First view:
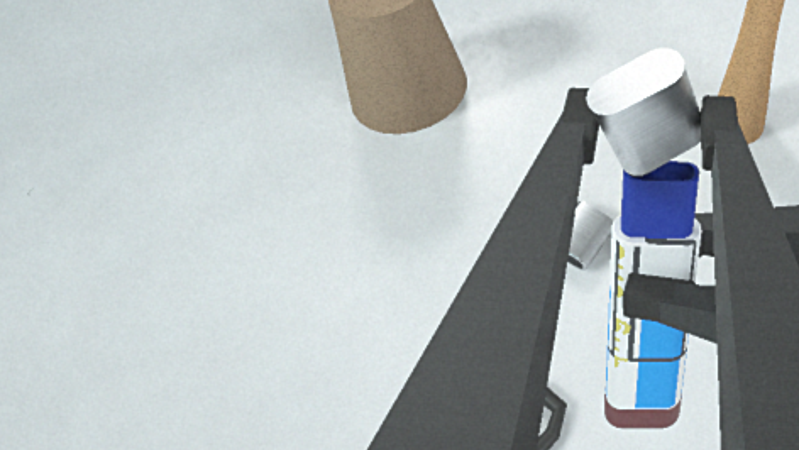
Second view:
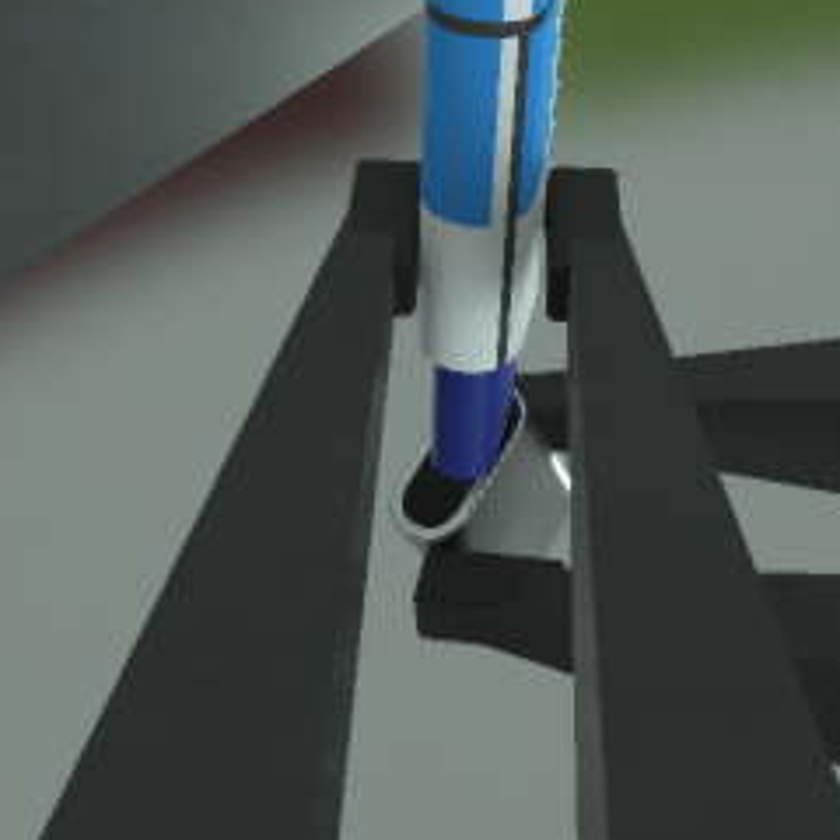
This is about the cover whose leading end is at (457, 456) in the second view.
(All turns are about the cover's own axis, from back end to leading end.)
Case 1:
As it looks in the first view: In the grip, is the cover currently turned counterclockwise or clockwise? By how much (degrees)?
counterclockwise, 27°

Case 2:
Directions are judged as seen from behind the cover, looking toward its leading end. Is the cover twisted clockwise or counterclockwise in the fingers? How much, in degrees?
counterclockwise, 27°

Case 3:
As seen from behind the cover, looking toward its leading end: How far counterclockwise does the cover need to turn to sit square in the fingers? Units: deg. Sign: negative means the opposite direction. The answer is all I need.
-27
